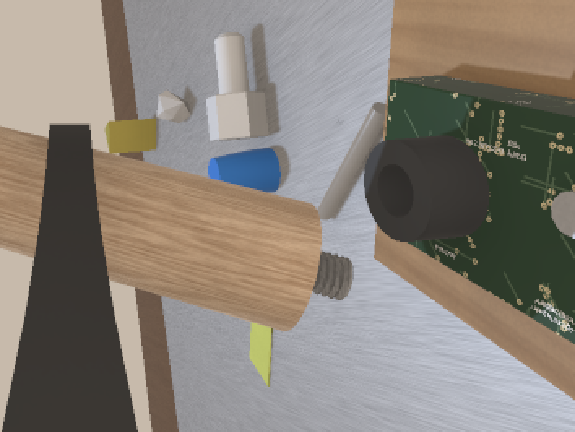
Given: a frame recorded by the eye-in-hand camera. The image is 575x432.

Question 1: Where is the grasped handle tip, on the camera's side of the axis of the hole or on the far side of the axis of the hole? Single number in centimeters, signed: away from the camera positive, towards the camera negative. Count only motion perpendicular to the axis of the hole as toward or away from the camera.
1.15
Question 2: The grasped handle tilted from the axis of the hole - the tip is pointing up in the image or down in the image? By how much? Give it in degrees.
down, 21 deg
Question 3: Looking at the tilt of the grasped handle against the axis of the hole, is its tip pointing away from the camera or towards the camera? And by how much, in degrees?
towards, 7 deg
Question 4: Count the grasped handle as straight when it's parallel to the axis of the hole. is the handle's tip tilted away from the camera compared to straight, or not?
no
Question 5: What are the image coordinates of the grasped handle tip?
(344, 279)
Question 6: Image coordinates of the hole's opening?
(394, 190)
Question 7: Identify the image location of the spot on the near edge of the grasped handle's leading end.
(353, 278)
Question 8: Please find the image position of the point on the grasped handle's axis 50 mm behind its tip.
(127, 220)
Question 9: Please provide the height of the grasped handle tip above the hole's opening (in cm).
0.86 cm
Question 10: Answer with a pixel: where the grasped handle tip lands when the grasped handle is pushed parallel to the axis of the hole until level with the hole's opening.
(380, 275)
